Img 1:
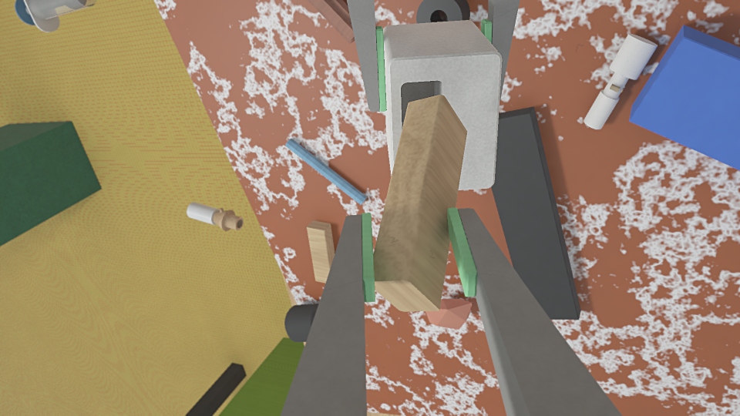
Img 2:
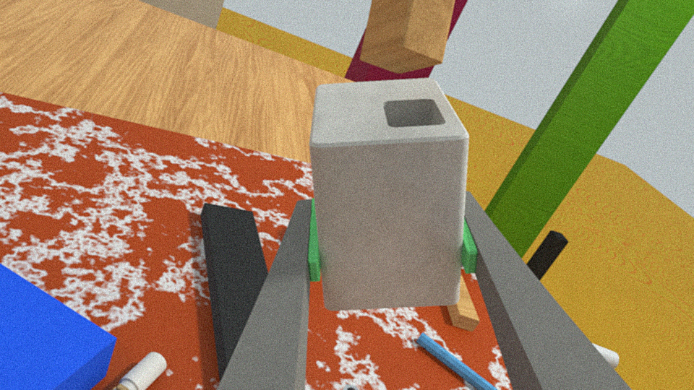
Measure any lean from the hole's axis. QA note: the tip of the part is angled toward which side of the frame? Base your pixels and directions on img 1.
Right

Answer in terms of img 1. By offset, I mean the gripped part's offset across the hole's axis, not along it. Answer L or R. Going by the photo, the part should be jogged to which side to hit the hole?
L

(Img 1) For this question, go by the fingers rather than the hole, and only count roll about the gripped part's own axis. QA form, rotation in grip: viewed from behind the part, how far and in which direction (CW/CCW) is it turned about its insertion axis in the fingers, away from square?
29° CCW

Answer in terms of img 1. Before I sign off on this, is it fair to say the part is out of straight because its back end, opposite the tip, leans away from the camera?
Yes

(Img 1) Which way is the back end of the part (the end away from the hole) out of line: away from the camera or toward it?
Away from the camera

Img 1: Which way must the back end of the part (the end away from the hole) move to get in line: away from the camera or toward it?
Toward it

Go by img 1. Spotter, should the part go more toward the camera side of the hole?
No

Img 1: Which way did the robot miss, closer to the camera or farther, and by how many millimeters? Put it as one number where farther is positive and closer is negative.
-1.4 mm

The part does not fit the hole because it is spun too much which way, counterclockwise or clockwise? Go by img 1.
counterclockwise

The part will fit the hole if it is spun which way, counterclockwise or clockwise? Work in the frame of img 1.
clockwise

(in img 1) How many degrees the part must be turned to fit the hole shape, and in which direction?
25° clockwise
